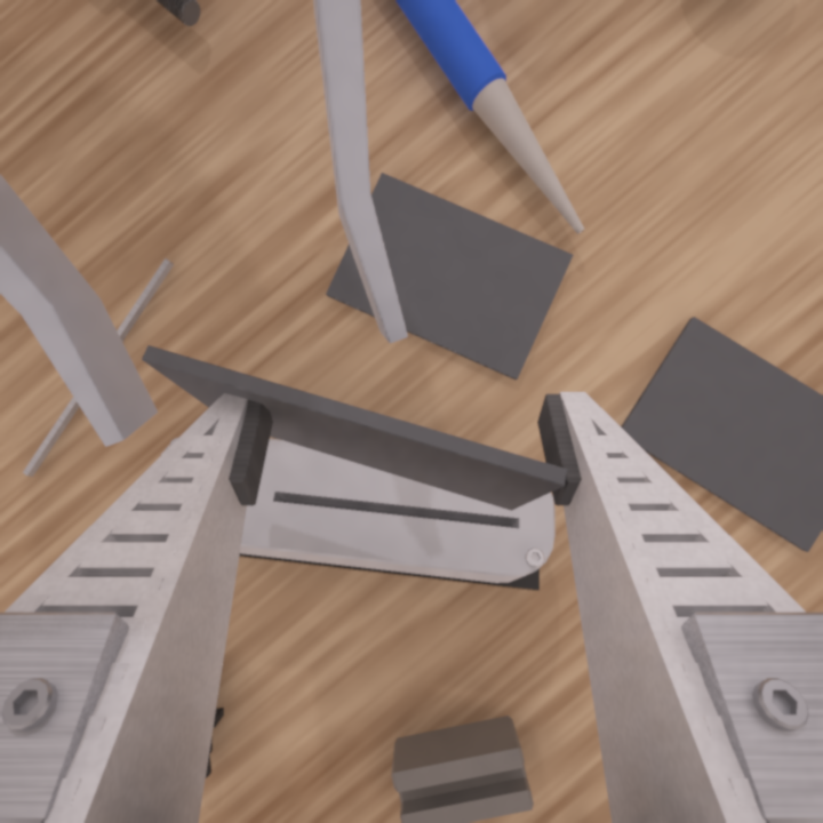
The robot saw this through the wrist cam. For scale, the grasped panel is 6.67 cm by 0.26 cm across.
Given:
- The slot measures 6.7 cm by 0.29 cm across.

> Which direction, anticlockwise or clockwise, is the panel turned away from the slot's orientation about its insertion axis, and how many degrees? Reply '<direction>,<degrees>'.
clockwise,11
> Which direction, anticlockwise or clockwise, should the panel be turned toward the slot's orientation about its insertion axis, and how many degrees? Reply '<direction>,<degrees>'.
anticlockwise,11
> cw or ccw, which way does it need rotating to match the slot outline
ccw
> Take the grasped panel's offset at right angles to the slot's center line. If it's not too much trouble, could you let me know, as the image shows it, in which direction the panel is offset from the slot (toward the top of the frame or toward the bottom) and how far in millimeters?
Toward the top of the frame, 5.6 mm
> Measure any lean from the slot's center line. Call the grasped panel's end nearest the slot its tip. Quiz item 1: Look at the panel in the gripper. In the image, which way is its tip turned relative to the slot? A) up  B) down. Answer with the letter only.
A
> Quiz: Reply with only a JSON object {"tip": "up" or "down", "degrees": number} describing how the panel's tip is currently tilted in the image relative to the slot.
{"tip": "up", "degrees": 7}
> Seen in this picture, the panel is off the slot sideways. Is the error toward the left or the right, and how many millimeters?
Toward the left, 5.3 mm
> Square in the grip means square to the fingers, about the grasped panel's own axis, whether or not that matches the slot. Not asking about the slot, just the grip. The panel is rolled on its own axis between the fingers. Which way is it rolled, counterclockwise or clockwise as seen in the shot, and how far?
Clockwise, 17°
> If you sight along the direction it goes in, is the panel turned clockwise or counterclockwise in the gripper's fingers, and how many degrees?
Clockwise, 17 degrees
